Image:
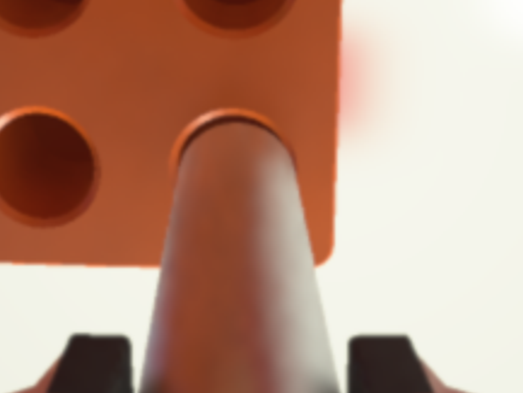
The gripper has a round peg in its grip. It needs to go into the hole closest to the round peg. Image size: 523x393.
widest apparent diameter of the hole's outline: 114 px
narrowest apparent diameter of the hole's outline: 107 px
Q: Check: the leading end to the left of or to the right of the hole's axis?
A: right
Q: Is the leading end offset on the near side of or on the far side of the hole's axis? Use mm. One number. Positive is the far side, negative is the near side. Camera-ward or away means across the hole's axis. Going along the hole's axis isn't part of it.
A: -1.9
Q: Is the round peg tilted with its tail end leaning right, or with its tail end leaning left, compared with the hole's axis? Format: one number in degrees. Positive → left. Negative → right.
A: 0
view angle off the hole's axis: 18 degrees
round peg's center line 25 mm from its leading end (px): [236, 222]
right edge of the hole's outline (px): [289, 172]
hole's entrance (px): [233, 171]
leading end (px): [236, 179]
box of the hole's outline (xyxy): [176, 116, 289, 224]
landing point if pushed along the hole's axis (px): [236, 163]
